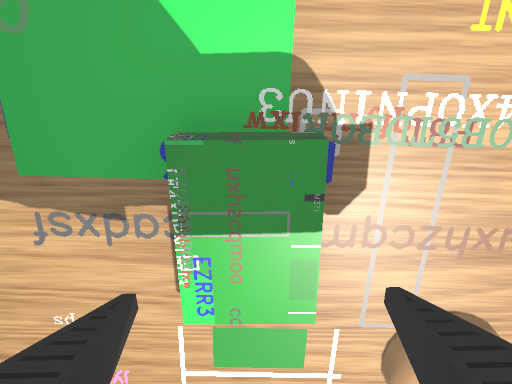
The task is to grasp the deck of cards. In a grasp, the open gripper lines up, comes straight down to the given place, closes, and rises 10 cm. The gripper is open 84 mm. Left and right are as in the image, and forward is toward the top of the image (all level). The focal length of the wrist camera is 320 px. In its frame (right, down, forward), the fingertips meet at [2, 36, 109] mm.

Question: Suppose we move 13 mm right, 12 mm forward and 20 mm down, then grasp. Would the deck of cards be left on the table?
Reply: Yes

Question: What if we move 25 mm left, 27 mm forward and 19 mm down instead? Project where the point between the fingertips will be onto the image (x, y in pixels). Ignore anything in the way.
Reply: [192, 202]

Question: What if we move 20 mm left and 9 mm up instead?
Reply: [197, 318]

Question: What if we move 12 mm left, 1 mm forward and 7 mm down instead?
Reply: [227, 282]
